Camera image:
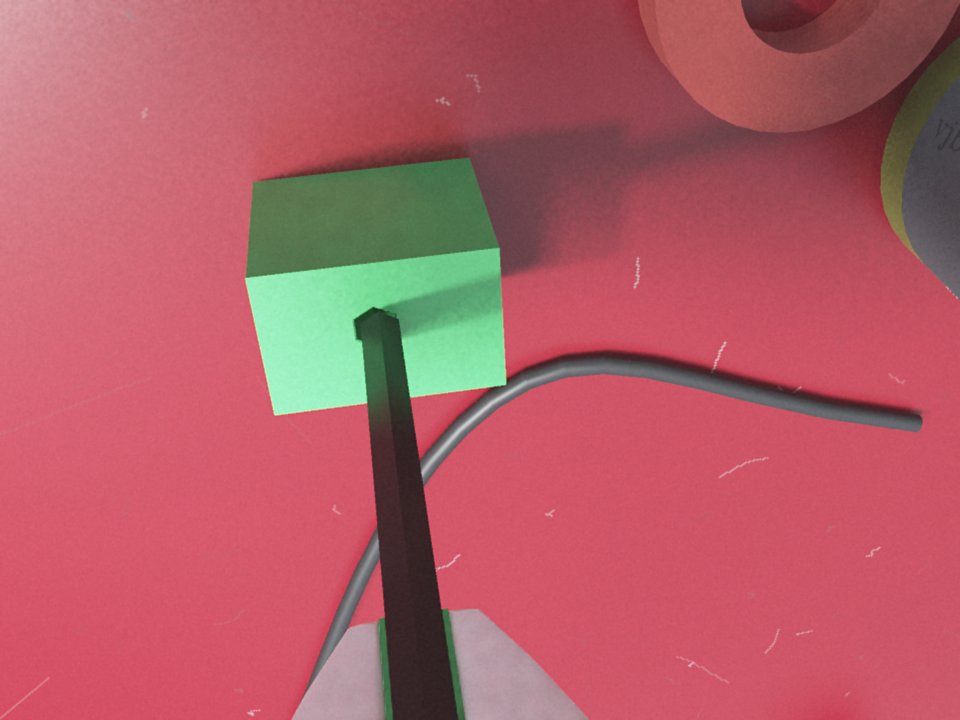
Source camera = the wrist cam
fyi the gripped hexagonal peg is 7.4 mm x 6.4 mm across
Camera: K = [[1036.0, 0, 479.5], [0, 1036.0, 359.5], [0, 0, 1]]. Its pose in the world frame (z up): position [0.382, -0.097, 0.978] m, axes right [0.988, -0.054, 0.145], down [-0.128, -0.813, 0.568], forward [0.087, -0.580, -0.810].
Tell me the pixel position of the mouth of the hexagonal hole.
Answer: (376, 327)
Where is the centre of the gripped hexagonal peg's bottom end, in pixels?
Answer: (380, 330)
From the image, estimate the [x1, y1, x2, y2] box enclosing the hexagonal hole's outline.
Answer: [354, 308, 397, 346]
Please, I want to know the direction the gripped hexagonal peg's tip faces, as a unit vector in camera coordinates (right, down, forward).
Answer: [-0.14, -0.52, 0.84]
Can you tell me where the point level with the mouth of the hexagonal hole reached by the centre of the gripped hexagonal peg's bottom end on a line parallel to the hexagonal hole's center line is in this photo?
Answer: (380, 326)
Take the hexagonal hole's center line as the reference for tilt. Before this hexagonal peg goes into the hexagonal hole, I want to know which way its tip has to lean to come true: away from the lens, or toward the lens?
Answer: Toward the lens
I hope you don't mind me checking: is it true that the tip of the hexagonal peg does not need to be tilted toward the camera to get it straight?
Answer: No
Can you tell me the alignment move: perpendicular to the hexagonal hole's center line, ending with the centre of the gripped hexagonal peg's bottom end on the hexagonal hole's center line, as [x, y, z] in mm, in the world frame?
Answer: [-0.7, -0.2, 0.0]
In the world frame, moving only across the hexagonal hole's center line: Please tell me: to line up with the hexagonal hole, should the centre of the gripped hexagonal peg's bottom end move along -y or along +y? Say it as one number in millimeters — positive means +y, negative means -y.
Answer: -0.2
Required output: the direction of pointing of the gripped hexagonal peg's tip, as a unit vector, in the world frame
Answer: [0.00, -0.06, -1.00]
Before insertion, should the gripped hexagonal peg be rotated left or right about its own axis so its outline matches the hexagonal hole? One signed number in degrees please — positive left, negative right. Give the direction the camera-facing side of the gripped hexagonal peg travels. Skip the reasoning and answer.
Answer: 0
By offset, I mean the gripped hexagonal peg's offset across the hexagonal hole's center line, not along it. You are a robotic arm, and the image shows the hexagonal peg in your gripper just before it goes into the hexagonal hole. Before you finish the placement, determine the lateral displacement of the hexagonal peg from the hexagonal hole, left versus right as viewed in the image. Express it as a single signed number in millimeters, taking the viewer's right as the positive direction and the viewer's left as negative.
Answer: +0.7 mm
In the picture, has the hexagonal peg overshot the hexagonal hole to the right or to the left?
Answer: It has overshot to the right.
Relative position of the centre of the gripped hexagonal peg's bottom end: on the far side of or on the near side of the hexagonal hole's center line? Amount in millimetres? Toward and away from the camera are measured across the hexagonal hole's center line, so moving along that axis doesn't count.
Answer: near side, 0.2 mm
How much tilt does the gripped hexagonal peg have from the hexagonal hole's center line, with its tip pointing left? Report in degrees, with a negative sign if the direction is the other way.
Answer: 0
